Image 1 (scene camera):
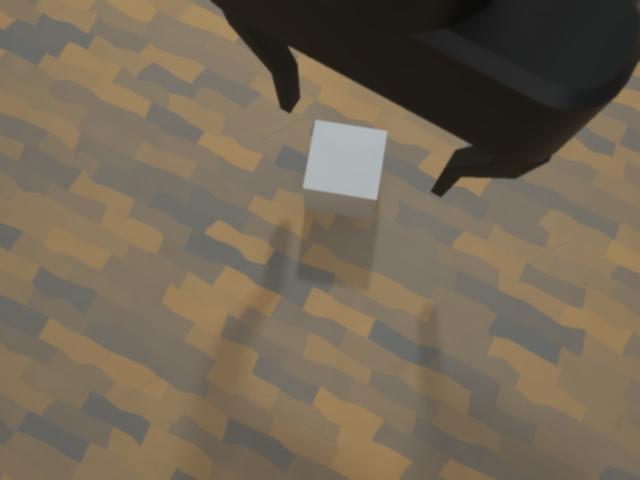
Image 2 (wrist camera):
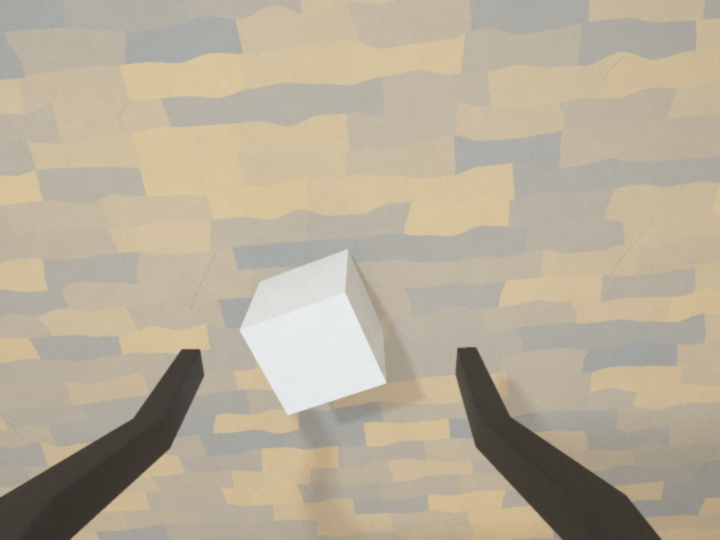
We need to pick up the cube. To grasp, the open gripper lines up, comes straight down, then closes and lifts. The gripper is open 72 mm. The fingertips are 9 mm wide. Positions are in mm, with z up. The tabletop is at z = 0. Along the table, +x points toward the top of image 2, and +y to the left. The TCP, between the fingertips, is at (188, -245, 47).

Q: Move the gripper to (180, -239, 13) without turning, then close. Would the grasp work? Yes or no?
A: Yes
